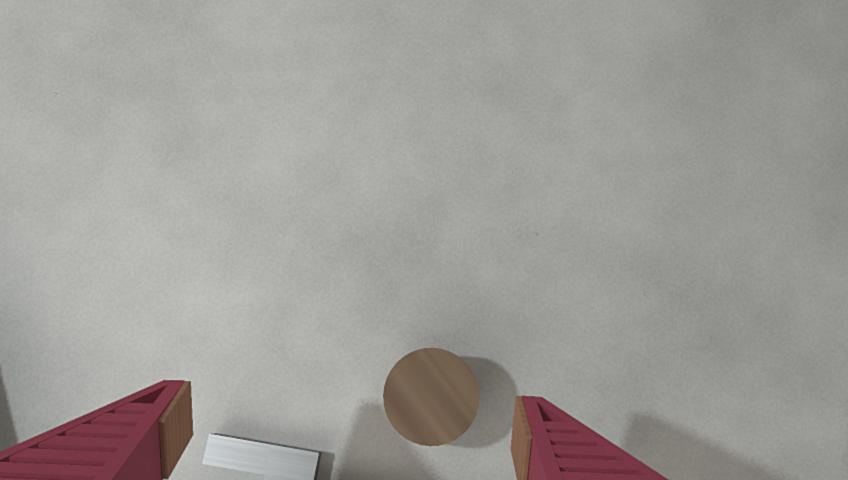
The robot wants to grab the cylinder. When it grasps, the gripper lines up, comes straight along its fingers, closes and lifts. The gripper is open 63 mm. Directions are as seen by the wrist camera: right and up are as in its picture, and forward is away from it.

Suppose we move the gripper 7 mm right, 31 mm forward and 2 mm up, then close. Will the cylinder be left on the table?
Yes

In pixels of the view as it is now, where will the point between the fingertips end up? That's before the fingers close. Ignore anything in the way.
(396, 374)

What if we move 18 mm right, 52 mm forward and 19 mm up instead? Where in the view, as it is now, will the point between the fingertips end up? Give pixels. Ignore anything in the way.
(438, 298)

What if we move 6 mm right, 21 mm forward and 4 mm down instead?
(390, 408)

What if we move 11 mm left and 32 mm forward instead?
(322, 382)
